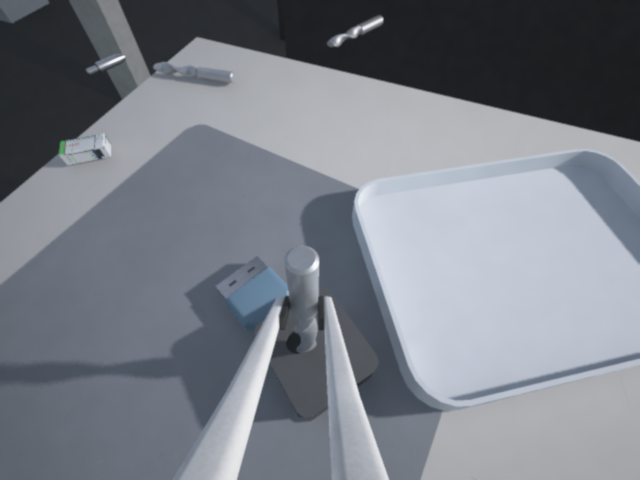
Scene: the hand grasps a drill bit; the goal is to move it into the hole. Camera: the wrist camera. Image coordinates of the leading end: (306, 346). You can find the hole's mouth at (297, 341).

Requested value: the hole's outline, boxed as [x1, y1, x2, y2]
[285, 330, 309, 353]
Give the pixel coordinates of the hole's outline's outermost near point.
(298, 353)
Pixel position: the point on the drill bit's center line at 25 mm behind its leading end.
(305, 327)
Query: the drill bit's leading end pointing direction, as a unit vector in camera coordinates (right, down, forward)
[-0.01, 0.59, 0.81]
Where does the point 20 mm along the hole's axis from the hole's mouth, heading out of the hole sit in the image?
(295, 328)
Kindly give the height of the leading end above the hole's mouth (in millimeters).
2.3
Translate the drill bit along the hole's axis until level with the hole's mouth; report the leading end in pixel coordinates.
(306, 348)
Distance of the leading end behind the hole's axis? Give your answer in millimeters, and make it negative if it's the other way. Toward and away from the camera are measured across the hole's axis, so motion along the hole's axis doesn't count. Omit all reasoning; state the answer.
-3.7
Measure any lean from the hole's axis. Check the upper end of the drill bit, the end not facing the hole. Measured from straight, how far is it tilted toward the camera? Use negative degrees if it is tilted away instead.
-3.1°
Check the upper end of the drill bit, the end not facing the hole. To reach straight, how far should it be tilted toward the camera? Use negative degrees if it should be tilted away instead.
3.1°
